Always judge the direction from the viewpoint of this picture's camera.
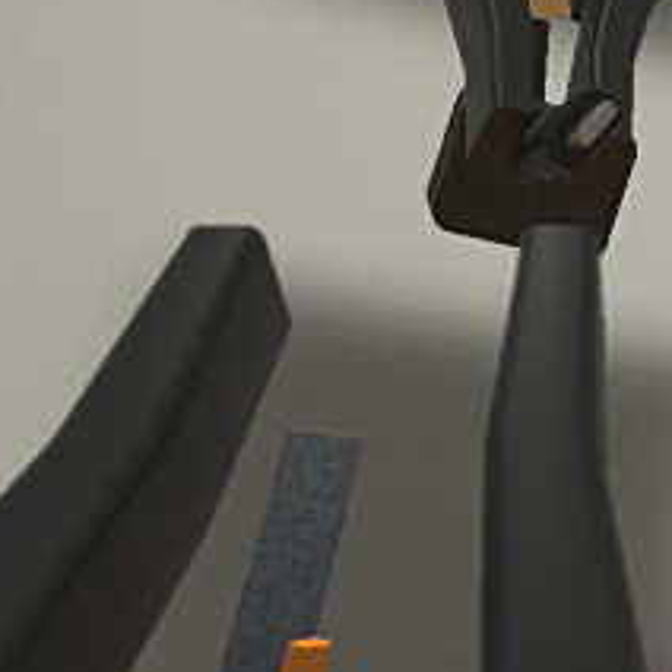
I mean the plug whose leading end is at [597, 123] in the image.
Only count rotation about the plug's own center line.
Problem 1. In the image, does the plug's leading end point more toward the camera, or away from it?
Toward
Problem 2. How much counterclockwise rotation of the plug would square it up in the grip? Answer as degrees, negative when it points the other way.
26.9
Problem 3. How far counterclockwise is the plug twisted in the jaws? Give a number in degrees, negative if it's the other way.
-26.9
